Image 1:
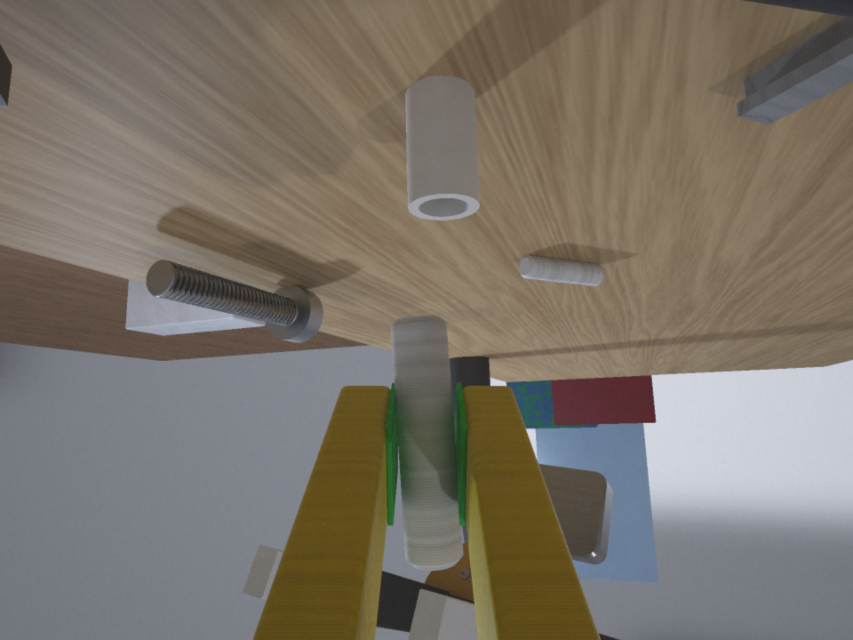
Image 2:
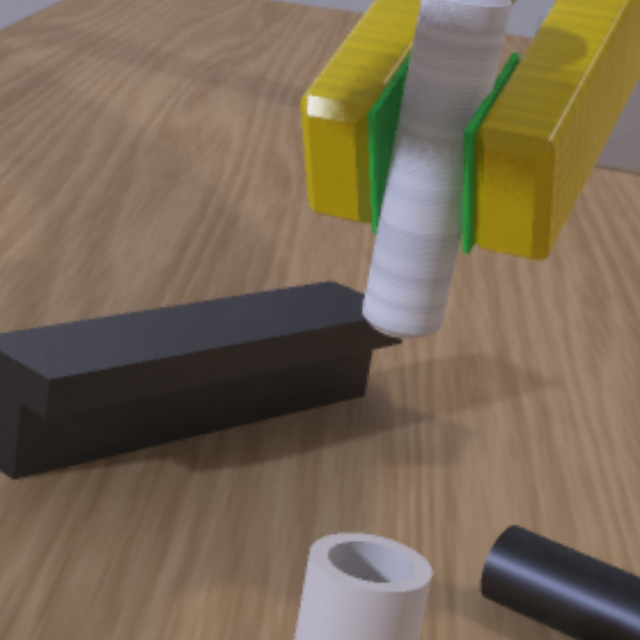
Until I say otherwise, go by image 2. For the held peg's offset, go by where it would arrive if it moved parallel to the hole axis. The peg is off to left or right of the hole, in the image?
Left

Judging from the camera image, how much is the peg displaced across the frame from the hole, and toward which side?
2.0 mm toward the left

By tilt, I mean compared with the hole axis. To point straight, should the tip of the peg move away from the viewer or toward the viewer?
toward

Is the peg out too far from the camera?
Yes
